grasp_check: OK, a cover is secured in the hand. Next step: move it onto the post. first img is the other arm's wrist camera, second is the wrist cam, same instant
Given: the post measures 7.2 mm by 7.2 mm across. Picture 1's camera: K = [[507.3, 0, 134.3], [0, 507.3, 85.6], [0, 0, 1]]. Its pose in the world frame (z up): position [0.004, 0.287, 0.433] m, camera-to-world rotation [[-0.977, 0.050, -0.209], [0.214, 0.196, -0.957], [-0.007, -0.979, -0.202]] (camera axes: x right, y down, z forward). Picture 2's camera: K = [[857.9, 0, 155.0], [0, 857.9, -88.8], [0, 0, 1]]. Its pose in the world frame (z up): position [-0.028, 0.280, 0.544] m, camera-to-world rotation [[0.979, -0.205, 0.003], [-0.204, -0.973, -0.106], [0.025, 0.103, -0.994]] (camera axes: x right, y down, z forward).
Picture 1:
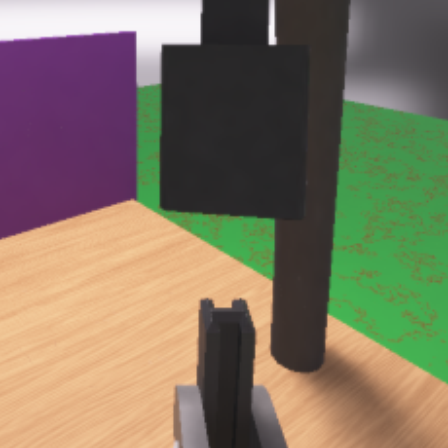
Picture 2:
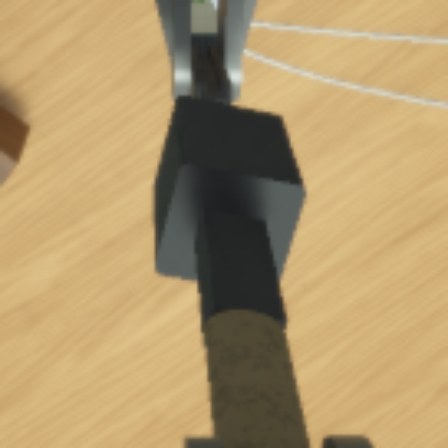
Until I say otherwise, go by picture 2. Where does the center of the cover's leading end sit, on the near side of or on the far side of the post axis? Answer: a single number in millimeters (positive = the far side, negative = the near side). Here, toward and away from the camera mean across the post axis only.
+3.7
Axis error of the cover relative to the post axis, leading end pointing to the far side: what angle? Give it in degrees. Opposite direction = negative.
-10
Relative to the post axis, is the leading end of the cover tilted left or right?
Right
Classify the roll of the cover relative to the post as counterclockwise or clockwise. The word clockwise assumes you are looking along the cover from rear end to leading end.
Clockwise
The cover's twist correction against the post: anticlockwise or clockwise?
The twist correction is anticlockwise.
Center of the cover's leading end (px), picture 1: (231, 196)
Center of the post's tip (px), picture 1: (226, 309)
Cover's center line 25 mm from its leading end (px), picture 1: (234, 26)
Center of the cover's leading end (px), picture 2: (217, 153)
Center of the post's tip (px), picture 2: (213, 102)
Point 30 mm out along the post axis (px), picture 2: (230, 158)
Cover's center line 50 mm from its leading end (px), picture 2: (251, 375)
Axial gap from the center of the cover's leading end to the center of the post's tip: 16.2 mm
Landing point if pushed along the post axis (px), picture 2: (210, 123)
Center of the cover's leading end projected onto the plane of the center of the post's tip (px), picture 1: (226, 292)
